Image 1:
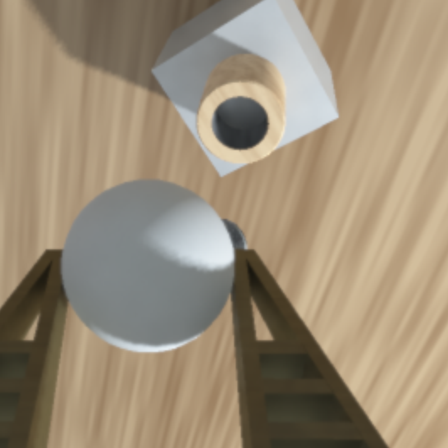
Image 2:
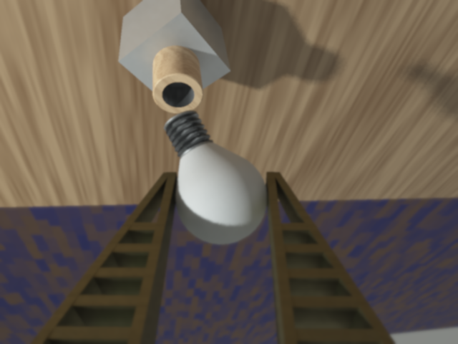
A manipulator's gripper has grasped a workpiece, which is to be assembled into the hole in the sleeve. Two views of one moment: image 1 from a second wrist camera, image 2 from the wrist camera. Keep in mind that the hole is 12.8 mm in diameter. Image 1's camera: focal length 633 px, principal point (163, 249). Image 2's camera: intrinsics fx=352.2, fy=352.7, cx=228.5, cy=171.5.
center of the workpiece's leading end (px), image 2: (180, 120)

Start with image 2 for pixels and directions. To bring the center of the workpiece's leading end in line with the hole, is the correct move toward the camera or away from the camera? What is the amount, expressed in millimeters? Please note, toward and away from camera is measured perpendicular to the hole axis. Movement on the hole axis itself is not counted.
away, 14.0 mm

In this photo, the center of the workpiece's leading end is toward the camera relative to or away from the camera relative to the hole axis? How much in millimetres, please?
toward, 14.0 mm
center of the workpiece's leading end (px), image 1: (220, 247)
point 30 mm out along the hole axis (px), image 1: (230, 187)
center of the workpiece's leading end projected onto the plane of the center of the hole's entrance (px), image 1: (231, 179)
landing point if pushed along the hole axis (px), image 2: (176, 64)
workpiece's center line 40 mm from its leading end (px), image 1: (104, 276)
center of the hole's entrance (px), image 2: (178, 95)
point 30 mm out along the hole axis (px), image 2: (181, 151)
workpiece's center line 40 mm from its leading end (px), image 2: (241, 234)

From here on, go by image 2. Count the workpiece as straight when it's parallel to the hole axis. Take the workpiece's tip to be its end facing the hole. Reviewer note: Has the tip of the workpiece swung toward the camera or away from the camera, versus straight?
The tip has swung 24° toward the camera.

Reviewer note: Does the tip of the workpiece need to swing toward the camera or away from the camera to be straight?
The tip needs to swing 24° away from the camera.

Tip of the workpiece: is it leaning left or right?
Left.

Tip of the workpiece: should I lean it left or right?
Right.
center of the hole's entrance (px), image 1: (240, 123)
